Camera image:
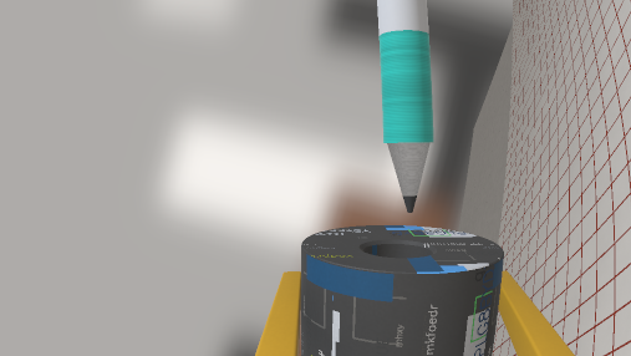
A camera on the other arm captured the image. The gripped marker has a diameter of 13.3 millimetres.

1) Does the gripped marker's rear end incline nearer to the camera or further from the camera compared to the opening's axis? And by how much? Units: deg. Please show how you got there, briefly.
Leading end at (410, 212)
50 mm back along its center line: (403, 24)
If it were straight, that would be at (413, 23)
The difference has a component of 0.9 px further from the camera
At about 0.83 px/mm, that's 0.9 / 0.83 = 1.1 mm
Its rear end leans asin(1.1 / 50) = 1° that way, so its leading end points nearer to the camera
So: Further, 1 degree
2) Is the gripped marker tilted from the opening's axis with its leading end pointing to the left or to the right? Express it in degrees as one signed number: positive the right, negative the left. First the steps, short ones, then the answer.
Leading end at (410, 212)
50 mm back along its center line: (403, 24)
If it were straight, that would be at (413, 23)
The difference has a component of 9.8 px to the left
At about 3.78 px/mm, that's 9.8 / 3.78 = 2.6 mm
Its rear end leans asin(2.6 / 50) = 3° that way, so its leading end points to the right
So: 3
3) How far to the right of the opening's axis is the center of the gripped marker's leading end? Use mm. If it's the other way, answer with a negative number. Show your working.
Leading end at (410, 212), opening at (398, 248)
Gap along the axis ≈ 10.8 mm
Pushed straight in, it lands at (408, 252)
Its miss has a component of 10.3 px to the right
Scale that way ≈ 3.65 px/mm
Offset = 10.3 / 3.65 = 2.8 mm
So: 2.8
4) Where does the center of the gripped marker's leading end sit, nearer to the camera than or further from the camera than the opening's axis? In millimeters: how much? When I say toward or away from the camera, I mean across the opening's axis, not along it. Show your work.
Leading end at (410, 212), opening at (398, 248)
Gap along the axis ≈ 10.8 mm
Pushed straight in, it lands at (408, 252)
Its miss has a component of 3.5 px nearer to the camera
Scale that way ≈ 0.86 px/mm
Offset = 3.5 / 0.86 = 4.1 mm
So: Nearer, 4.1 mm
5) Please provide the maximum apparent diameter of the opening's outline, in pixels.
71 px
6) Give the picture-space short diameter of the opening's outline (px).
16 px
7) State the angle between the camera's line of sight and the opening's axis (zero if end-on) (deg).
77 degrees
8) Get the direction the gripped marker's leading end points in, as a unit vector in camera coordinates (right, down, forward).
[0.04, 0.99, 0.12]
